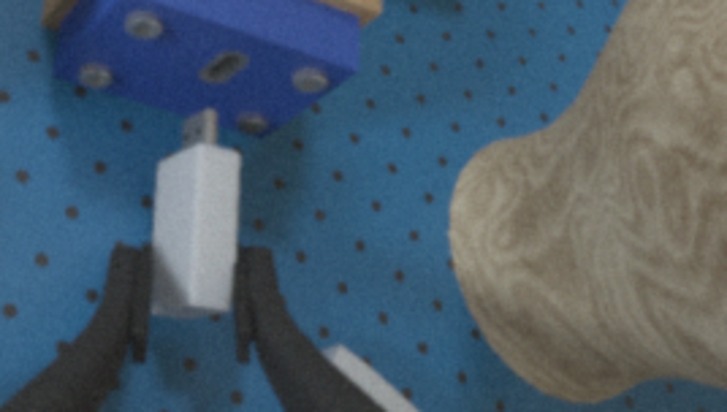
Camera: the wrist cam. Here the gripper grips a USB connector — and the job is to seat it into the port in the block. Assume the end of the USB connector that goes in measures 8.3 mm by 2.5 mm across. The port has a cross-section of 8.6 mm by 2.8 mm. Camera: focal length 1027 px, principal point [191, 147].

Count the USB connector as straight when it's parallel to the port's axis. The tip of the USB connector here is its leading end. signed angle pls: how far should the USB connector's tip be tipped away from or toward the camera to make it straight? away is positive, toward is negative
+8°

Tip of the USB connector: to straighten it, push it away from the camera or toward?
Away

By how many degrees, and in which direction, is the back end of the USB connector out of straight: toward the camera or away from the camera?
8°, away from the camera

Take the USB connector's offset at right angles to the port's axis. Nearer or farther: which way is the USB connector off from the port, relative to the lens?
Farther

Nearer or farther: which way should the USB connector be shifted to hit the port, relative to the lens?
Nearer

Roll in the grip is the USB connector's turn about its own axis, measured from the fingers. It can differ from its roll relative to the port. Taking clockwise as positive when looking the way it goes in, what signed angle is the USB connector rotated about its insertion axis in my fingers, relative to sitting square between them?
30°

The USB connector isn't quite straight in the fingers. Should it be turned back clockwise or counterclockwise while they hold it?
It should be turned back counterclockwise, 30 degrees.

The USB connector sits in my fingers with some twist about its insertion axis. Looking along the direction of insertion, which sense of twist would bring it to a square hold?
Counterclockwise

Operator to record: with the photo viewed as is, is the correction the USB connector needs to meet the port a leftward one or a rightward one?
Rightward

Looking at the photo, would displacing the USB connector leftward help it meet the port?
No
